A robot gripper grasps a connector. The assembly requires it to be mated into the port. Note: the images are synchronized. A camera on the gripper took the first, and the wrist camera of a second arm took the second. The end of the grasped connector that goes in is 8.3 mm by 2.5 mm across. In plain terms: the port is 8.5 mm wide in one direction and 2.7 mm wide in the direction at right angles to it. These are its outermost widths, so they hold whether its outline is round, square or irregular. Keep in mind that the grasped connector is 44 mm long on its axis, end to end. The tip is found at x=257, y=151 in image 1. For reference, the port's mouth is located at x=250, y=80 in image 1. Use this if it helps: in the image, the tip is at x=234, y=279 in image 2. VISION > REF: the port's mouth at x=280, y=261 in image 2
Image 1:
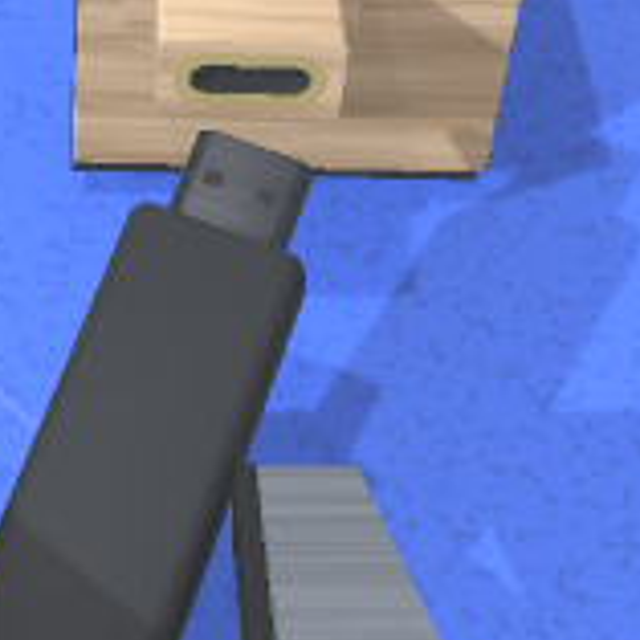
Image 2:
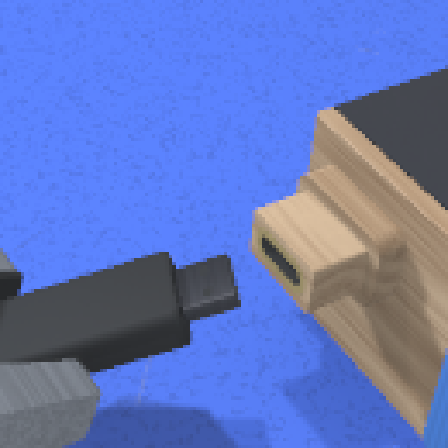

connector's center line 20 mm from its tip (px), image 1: x=146, y=434
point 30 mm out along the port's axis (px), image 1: x=281, y=455
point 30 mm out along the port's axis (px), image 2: x=60, y=347
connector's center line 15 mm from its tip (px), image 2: x=117, y=314
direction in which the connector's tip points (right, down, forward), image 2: [0.94, -0.29, -0.16]
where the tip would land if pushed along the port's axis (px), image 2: x=280, y=261
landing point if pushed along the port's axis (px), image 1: x=251, y=80
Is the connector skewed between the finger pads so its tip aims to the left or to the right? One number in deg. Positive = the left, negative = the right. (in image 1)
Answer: -22
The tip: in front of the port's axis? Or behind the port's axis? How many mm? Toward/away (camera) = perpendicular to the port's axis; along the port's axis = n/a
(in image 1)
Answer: 0.0 mm
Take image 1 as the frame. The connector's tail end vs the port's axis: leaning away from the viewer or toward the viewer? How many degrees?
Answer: 17° away
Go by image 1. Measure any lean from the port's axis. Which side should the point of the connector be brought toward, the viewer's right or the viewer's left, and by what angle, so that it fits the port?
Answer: The viewer's left, 24°
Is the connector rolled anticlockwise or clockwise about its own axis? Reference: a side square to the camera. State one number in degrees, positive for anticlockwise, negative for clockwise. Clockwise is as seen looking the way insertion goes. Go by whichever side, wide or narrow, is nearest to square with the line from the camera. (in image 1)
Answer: +9
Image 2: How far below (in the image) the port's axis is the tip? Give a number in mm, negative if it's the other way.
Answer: +0.1
